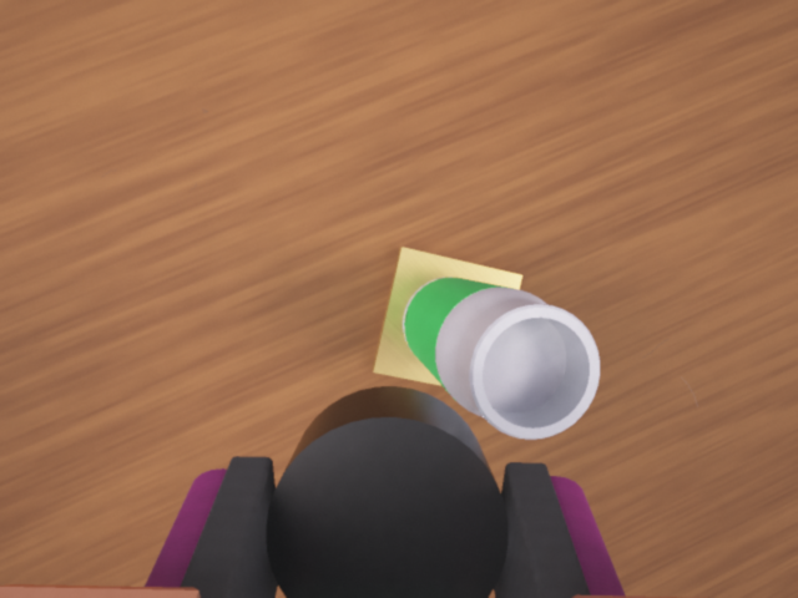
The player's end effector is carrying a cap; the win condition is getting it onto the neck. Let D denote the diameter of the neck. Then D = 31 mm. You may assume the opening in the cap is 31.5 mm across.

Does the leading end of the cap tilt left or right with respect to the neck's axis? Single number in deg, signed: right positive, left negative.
8
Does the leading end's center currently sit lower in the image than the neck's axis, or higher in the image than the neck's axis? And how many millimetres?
lower, 13 mm
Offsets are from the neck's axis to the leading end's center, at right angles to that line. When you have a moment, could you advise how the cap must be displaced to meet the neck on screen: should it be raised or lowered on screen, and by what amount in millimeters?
Raised, 13 mm
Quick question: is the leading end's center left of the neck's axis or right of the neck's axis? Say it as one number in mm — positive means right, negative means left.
-36
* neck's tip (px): [537, 373]
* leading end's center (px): [388, 481]
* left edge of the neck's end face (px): [473, 375]
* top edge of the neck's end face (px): [538, 307]
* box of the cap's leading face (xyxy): [291, 386, 486, 574]
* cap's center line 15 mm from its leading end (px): [387, 525]
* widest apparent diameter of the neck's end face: 132 px
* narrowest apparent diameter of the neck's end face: 122 px
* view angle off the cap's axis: 24°
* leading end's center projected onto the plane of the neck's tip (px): [375, 438]
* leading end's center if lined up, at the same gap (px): [585, 400]
